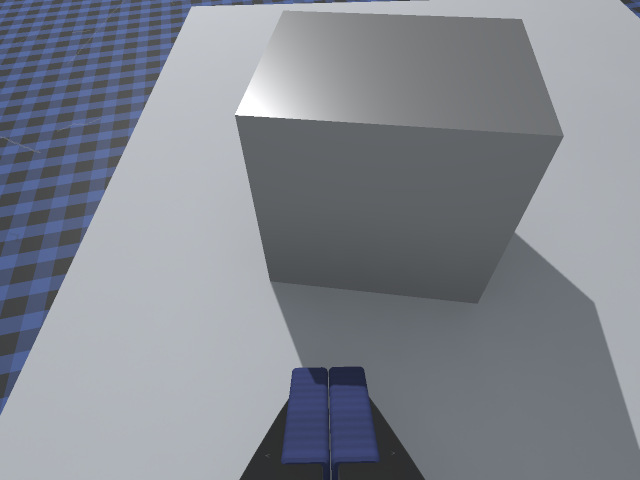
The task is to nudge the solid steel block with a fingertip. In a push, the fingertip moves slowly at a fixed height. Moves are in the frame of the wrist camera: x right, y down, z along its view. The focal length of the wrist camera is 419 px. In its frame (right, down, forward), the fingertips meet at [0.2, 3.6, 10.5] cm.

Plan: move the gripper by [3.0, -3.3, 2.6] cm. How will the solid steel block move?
It slides, and turns counterclockwise by about 20° (seen from above).

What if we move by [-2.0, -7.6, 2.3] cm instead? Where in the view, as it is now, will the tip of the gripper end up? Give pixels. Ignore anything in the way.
[259, 107]

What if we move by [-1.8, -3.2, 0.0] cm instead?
[258, 255]
